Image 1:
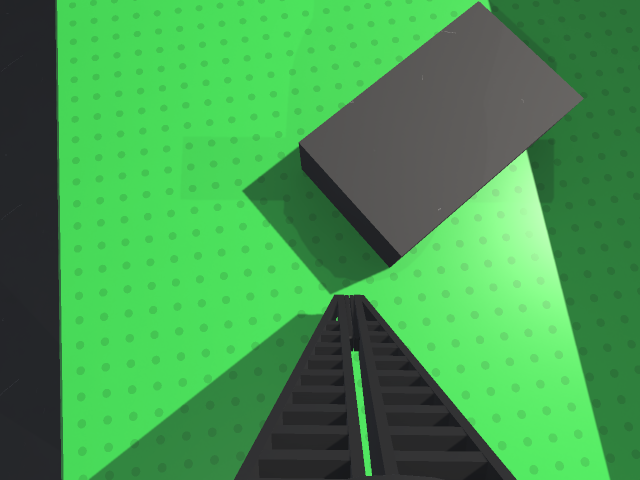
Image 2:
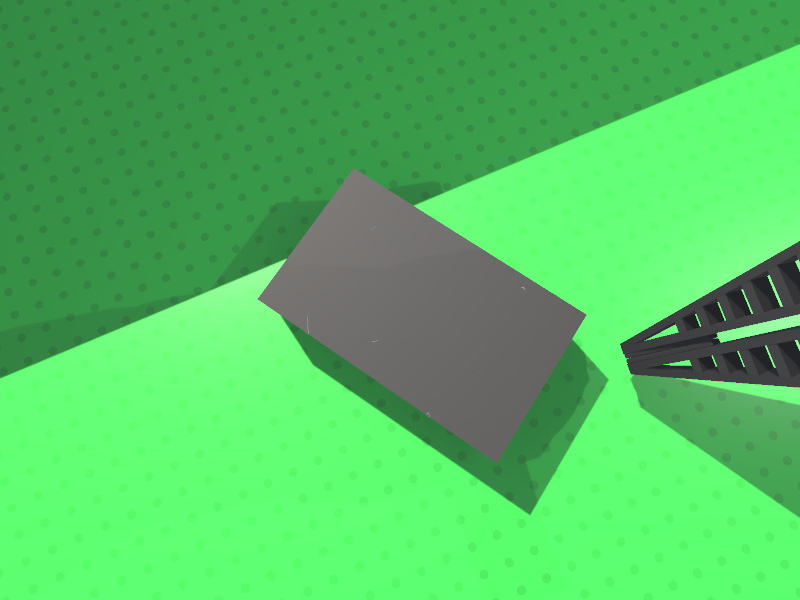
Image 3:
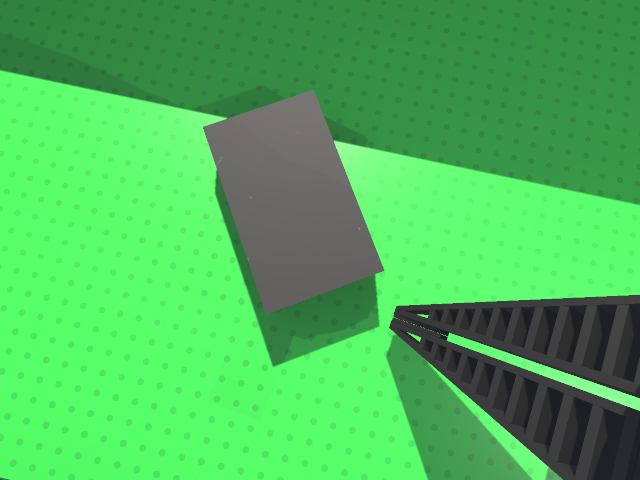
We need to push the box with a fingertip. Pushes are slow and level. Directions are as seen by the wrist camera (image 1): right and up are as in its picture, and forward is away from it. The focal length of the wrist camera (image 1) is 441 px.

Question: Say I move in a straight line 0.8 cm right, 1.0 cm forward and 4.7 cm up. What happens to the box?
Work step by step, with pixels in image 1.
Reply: The push goes from [348, 301] to [367, 174].
In image 1, it goes mostly up.
The center of mass is at [433, 136].
The push's line passes left of the center of mass.
Pushing up, left of the center of mass, turns it clockwise.
Answer: It slides, and turns clockwise by about 10° (seen from above).

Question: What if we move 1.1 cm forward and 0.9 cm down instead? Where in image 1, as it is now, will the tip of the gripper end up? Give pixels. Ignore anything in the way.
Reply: [346, 320]
